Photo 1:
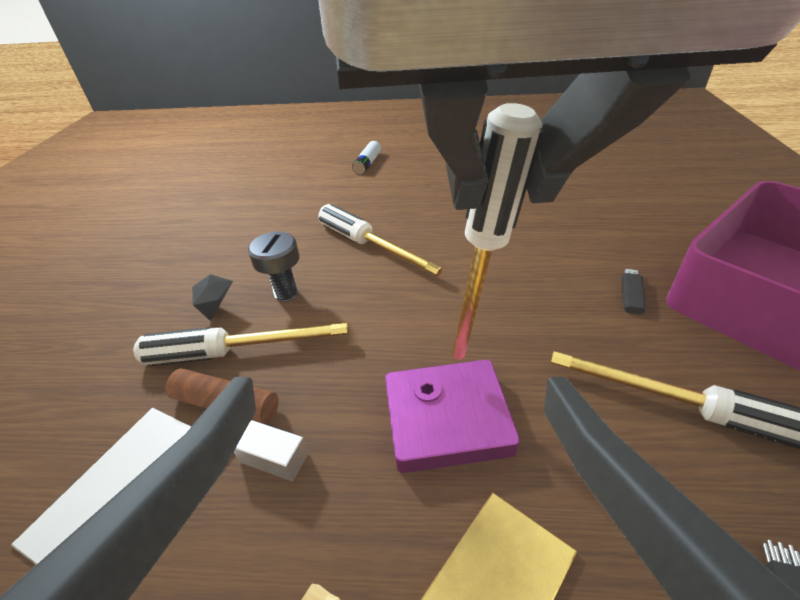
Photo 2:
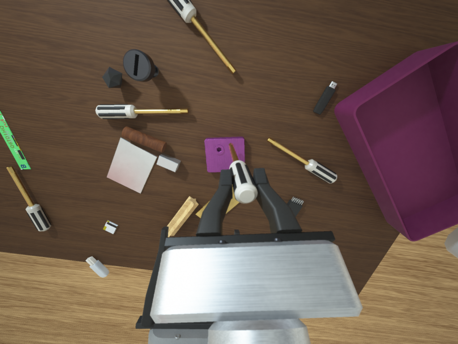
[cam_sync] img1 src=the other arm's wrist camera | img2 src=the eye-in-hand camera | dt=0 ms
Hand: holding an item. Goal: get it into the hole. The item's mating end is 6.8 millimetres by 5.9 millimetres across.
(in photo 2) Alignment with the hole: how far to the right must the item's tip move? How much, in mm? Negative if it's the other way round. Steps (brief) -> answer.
Leading end at (230, 145), hole at (219, 149)
Gap along the axis ≈ 11.5 mm
Pushed straight in, it lands at (230, 143)
Its miss has a component of 11.9 px to the right
Scale that way ≈ 0.69 px/mm
Offset = 11.9 / 0.69 = 17.2 mm
=> -17.2

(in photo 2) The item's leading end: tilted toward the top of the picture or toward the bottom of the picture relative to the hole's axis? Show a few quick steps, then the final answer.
Leading end at (230, 145)
50 mm back along its center line: (235, 158)
If it were straight, that would be at (230, 156)
The difference has a component of 2.7 px toward the bottom of the picture
At about 0.86 px/mm, that's 2.7 / 0.86 = 3.1 mm
Its back end leans asin(3.1 / 50) = 4° that way, so its leading end points toward the top of the picture
=> Up

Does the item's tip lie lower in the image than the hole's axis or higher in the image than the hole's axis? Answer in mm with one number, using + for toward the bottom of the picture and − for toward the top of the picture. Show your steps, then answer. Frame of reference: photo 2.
Leading end at (230, 145), hole at (219, 149)
Gap along the axis ≈ 11.5 mm
Pushed straight in, it lands at (230, 143)
Its miss has a component of 6.9 px toward the top of the picture
Scale that way ≈ 0.68 px/mm
Offset = 6.9 / 0.68 = 10.1 mm
=> -10.1

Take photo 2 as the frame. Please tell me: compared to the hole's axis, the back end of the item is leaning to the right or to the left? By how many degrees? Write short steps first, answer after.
Leading end at (230, 145)
50 mm back along its center line: (235, 158)
If it were straight, that would be at (230, 156)
The difference has a component of 5.0 px to the right
At about 0.9 px/mm, that's 5.0 / 0.9 = 5.6 mm
Its back end leans asin(5.6 / 50) = 6° that way, so its leading end points to the left
=> 6 degrees right

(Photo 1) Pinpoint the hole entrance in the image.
(427, 388)

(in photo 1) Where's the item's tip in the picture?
(458, 355)

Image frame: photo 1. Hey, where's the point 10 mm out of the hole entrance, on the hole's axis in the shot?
(427, 376)

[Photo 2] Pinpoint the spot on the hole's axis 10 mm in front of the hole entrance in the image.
(218, 151)

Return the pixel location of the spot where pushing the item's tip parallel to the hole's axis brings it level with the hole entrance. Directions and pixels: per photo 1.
(457, 369)
